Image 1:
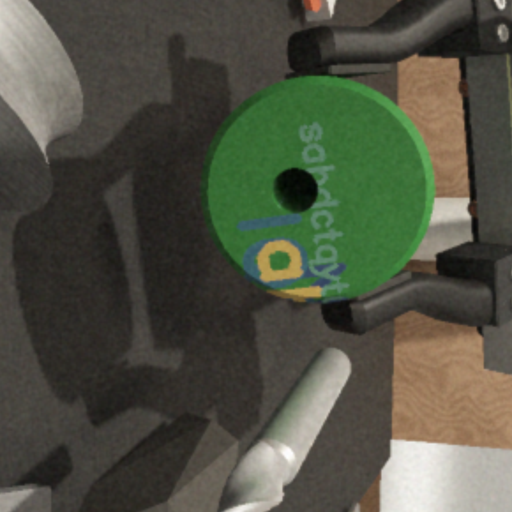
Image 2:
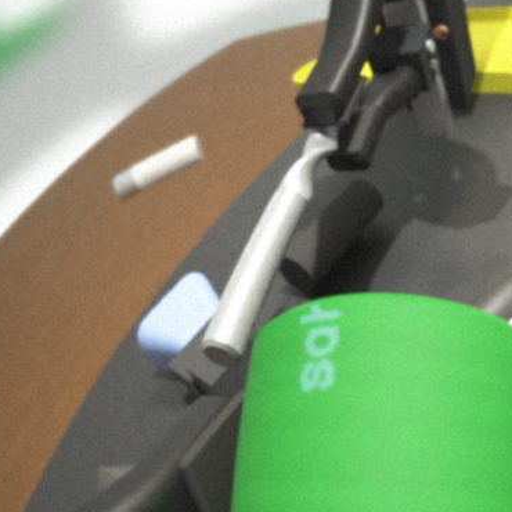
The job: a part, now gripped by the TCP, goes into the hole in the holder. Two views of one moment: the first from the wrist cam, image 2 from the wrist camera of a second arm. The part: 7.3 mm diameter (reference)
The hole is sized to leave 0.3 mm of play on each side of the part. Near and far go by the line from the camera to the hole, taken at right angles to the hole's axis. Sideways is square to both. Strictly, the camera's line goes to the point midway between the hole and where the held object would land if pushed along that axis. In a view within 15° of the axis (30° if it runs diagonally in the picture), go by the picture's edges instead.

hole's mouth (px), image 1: (294, 190)
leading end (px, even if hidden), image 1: (331, 365)
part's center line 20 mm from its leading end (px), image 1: (303, 410)
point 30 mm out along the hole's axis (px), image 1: (276, 220)
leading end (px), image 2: (219, 356)
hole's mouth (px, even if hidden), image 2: (412, 371)
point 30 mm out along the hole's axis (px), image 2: (426, 206)
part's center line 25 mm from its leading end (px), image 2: (268, 244)
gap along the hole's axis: 2.0 mm
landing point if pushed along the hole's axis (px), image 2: (217, 368)
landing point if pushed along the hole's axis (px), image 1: (331, 361)
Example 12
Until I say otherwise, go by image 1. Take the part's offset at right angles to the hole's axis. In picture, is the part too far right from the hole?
Yes
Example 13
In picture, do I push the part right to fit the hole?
No
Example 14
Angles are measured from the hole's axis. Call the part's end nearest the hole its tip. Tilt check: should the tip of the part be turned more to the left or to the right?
left
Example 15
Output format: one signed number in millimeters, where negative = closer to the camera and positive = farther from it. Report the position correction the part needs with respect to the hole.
-29.7
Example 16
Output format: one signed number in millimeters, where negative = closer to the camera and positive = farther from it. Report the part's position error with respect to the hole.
29.7
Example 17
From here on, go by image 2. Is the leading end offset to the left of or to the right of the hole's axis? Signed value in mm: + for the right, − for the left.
-29.6
